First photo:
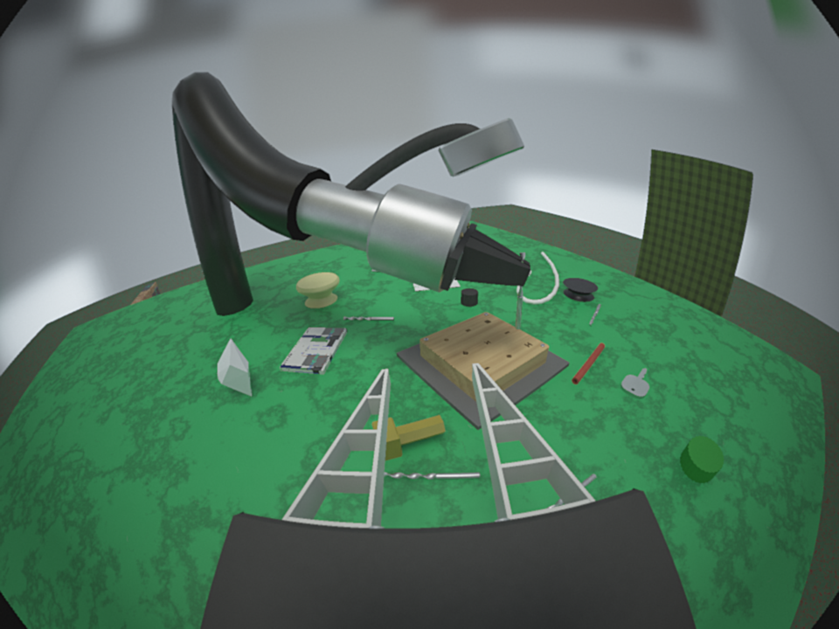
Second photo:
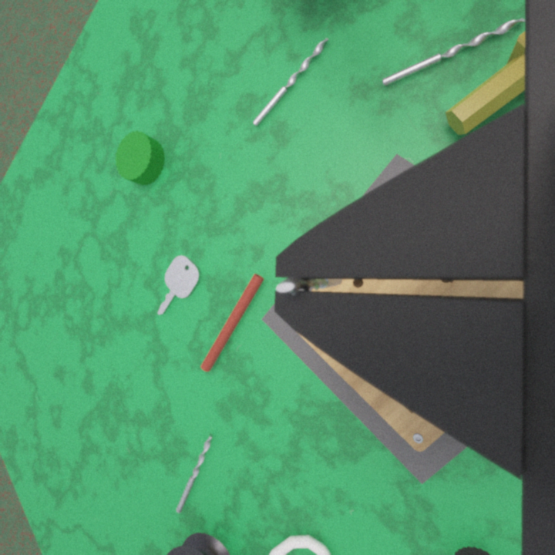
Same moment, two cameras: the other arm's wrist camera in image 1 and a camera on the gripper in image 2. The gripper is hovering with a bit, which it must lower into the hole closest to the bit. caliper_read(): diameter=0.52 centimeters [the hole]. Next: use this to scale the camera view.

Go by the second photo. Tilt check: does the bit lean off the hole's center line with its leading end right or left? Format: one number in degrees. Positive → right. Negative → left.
-1.7
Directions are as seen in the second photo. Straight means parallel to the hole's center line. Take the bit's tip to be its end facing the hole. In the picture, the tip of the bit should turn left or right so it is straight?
right
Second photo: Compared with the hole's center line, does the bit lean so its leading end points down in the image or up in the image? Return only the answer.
up
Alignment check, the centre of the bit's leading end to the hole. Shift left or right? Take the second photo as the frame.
right
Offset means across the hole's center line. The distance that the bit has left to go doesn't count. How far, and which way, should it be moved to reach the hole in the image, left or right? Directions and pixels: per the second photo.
4.4 mm right
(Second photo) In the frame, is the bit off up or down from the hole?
up
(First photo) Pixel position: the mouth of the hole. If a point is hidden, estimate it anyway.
[509, 355]
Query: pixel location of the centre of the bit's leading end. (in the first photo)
[517, 328]
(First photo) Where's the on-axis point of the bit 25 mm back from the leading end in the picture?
[519, 301]
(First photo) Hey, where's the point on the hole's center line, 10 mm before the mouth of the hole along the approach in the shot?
[510, 346]
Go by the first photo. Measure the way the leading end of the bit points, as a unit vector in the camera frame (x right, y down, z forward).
[0.07, 0.90, 0.43]
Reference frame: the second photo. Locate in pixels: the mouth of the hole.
[358, 282]
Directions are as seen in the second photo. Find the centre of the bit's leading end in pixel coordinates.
[337, 279]
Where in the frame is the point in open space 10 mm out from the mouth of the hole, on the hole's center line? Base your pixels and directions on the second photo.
[354, 282]
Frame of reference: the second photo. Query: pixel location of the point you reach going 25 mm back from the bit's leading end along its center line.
[324, 281]
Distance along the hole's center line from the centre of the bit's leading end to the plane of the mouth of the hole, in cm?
2.98 cm
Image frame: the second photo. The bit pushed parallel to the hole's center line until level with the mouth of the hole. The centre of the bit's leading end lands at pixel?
[349, 281]
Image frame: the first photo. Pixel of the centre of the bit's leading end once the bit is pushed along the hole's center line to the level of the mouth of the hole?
[513, 356]
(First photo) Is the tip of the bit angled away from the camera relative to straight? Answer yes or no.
no
